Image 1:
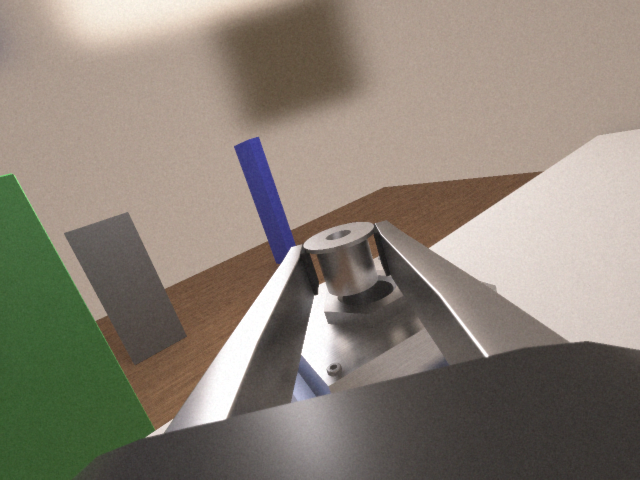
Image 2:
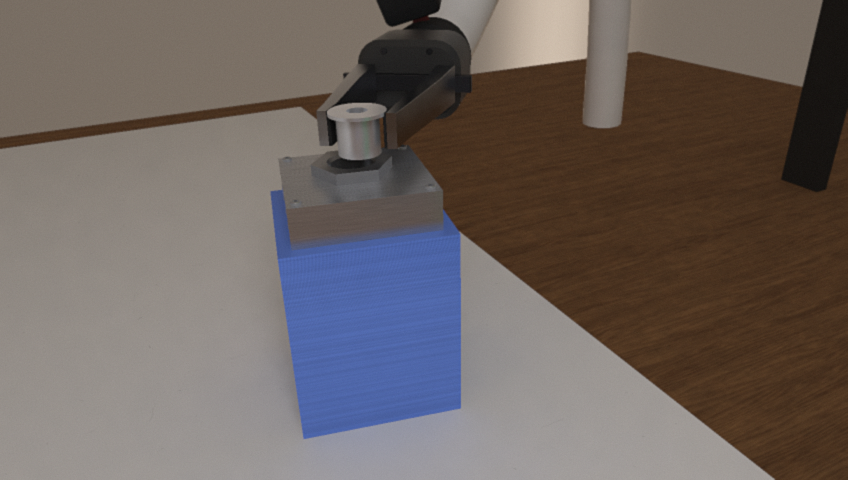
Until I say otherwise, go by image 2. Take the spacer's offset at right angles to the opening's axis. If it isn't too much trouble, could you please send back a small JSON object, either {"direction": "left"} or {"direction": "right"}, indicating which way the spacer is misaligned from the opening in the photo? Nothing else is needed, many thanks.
{"direction": "right"}
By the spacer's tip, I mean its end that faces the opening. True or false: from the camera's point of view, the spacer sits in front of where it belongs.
True
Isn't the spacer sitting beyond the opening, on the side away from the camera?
No
